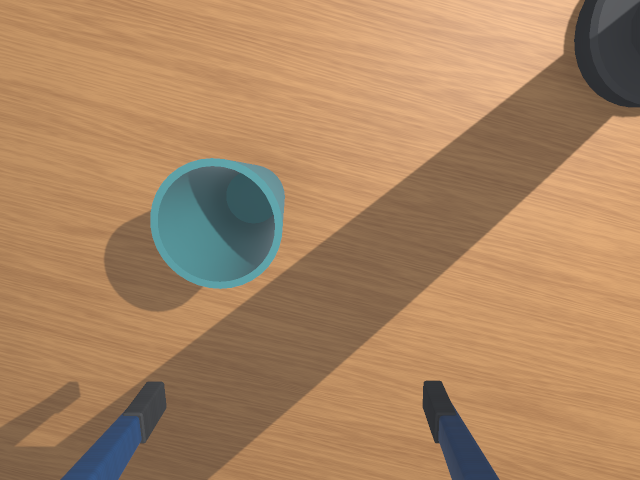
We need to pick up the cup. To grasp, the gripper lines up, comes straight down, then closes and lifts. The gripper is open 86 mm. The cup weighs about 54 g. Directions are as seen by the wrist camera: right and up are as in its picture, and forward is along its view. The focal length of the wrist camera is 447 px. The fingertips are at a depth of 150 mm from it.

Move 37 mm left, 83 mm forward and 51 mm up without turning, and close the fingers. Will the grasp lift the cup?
Yes

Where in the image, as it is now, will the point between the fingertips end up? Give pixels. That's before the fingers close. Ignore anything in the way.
(231, 240)

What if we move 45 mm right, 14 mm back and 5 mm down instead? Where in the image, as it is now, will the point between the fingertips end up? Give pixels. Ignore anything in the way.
(438, 425)

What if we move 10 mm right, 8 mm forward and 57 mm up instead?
(322, 224)

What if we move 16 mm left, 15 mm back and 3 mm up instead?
(238, 403)

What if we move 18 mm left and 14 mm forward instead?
(245, 381)
